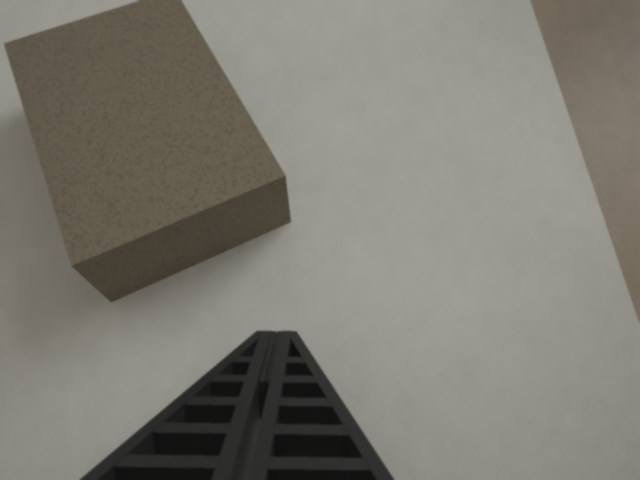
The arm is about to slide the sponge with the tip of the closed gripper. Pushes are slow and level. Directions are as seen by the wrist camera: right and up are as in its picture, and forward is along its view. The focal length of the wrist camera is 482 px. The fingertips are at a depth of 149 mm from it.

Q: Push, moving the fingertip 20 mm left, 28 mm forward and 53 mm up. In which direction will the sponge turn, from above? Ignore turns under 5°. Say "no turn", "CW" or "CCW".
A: CCW

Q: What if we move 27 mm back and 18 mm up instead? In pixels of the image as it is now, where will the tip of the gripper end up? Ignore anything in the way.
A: (267, 297)

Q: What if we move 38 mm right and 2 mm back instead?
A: (399, 348)

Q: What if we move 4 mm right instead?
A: (288, 345)

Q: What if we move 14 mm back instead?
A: (272, 358)

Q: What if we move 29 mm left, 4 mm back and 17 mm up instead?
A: (179, 292)
